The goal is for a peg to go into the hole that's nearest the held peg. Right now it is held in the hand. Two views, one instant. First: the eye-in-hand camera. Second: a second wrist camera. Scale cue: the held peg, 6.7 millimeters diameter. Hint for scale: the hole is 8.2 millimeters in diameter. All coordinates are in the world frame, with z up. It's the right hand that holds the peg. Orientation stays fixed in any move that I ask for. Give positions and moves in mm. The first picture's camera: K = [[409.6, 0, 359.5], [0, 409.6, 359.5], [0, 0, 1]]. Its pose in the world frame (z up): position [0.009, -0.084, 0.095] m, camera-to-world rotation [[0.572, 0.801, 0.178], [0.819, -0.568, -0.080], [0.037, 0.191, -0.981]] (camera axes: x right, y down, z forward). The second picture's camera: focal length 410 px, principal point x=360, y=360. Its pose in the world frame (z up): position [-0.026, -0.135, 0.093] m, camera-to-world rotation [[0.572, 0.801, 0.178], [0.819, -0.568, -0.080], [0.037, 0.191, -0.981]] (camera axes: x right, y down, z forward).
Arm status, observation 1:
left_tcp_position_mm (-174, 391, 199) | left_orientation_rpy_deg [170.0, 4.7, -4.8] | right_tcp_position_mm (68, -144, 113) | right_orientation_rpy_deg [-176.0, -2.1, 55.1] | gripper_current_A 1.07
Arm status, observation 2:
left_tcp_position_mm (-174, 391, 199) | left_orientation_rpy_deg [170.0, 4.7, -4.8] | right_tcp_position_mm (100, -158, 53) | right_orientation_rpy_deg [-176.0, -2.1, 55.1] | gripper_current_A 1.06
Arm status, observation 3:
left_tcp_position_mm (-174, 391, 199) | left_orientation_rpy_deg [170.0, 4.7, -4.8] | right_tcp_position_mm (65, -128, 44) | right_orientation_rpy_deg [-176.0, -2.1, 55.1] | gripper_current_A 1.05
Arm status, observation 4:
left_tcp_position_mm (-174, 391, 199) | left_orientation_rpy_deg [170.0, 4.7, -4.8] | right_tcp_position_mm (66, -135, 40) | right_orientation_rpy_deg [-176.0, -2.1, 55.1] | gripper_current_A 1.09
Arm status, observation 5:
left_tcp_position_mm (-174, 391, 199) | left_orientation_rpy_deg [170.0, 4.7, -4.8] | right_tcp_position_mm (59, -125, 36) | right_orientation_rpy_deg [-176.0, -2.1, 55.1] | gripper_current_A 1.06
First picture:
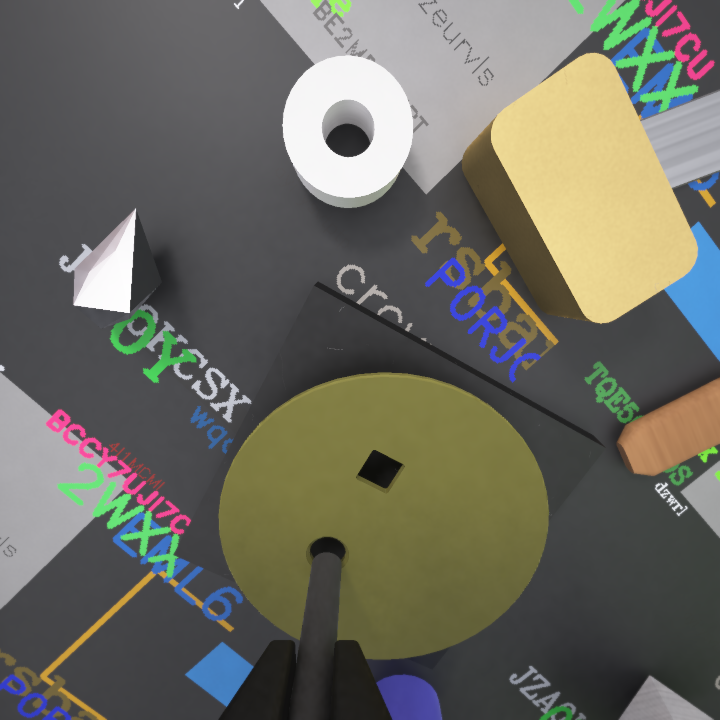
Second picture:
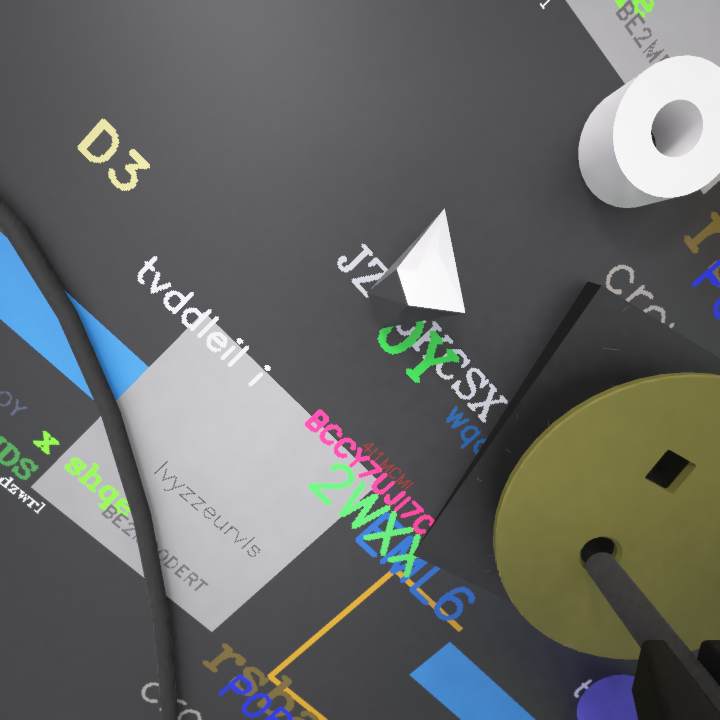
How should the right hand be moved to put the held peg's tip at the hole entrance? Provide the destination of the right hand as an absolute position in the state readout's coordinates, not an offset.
(57, -124, 36)
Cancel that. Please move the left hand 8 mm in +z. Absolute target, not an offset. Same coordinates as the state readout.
(-174, 391, 207)
